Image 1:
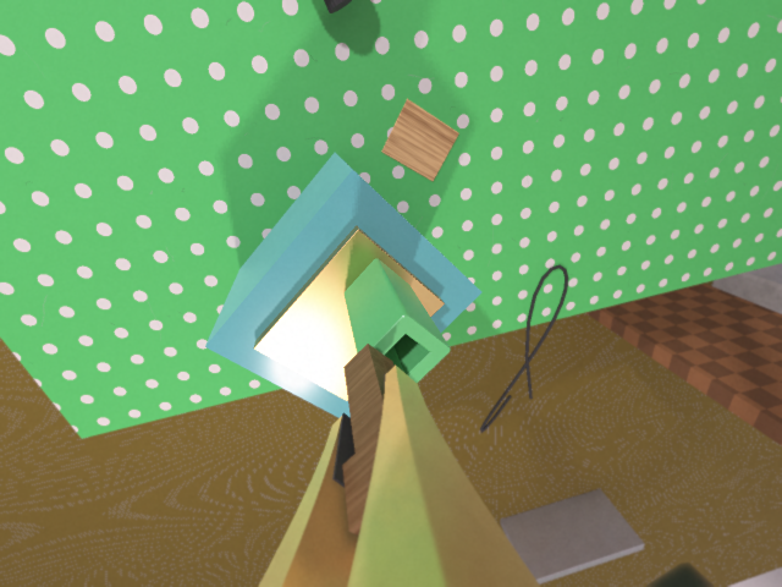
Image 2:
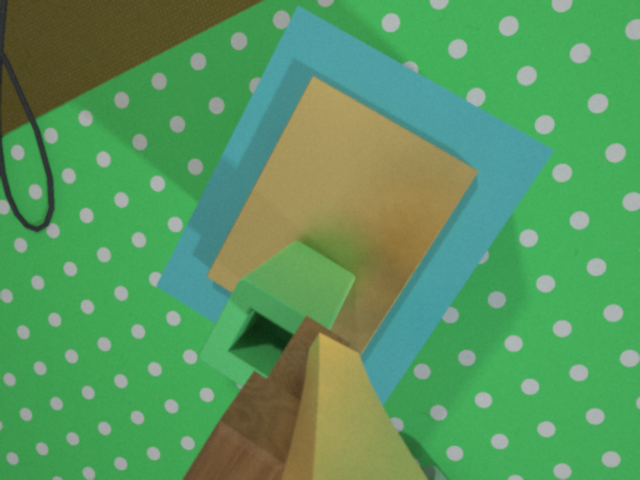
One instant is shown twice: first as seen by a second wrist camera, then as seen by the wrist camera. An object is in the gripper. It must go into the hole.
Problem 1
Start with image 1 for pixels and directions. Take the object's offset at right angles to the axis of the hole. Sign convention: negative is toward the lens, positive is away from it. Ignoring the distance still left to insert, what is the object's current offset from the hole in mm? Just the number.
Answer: -6.7

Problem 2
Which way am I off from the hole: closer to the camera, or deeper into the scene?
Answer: Closer to the camera.

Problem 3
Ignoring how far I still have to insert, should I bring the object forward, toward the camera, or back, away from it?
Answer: I should bring it back.

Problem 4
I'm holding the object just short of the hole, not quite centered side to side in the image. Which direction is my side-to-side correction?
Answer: Rightward.
